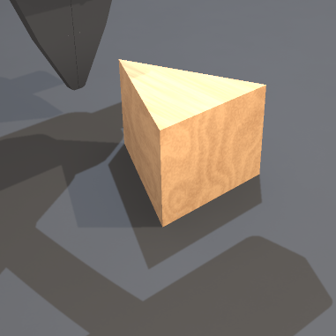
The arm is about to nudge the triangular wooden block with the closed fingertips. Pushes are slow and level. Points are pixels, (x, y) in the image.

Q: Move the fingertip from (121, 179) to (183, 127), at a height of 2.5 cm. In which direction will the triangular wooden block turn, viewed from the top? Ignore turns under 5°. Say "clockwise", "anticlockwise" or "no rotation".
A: anticlockwise
